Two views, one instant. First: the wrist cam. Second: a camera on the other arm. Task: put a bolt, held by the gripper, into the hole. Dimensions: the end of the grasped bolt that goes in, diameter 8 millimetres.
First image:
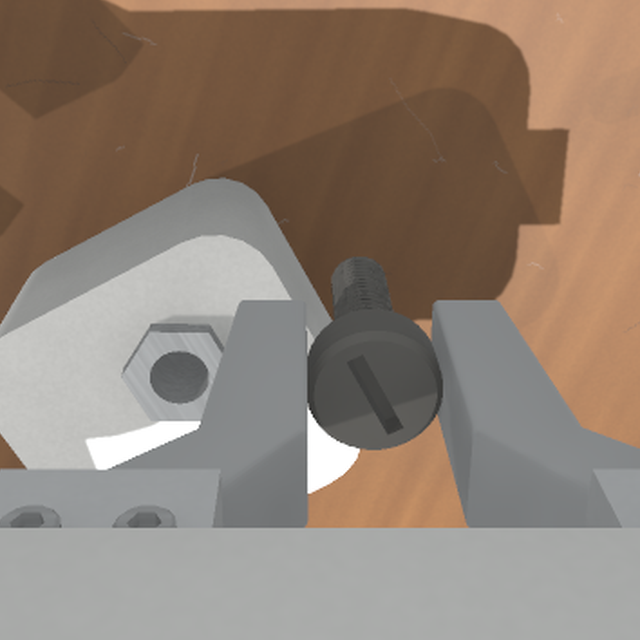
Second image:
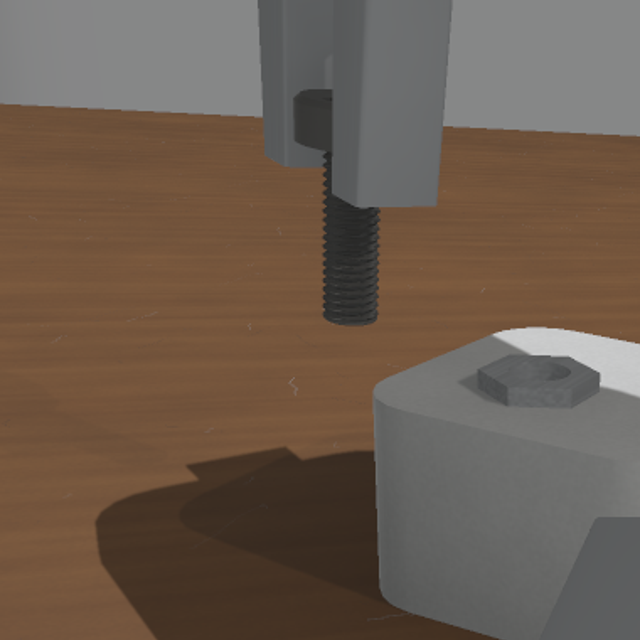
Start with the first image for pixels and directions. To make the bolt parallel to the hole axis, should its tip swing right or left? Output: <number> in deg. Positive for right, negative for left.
-4
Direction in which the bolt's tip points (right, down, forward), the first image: [0.00, -0.37, 0.93]
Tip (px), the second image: (350, 318)

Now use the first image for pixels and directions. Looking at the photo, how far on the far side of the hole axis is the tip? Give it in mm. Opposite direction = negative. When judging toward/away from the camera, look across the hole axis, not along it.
-15

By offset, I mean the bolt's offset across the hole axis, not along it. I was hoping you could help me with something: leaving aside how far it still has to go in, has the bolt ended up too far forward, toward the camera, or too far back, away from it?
forward
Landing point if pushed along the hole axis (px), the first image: (356, 273)
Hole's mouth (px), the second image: (539, 371)
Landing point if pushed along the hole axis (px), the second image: (351, 336)
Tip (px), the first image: (358, 280)
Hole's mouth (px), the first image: (179, 377)
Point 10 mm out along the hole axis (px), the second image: (541, 303)
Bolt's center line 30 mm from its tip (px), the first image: (374, 387)

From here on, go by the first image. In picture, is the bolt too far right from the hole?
Yes

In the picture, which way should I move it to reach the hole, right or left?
left
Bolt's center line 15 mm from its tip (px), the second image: (351, 218)
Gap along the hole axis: 3 mm
